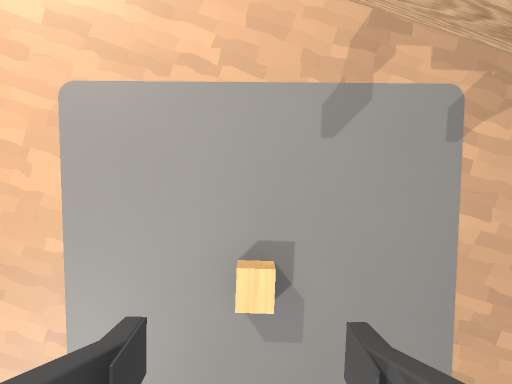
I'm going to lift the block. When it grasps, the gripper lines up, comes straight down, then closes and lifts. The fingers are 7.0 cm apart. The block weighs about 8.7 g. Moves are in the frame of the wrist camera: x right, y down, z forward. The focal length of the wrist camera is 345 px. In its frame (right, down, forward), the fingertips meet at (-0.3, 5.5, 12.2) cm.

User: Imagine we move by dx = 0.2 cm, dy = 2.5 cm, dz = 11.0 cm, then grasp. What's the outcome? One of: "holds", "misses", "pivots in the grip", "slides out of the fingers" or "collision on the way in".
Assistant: holds
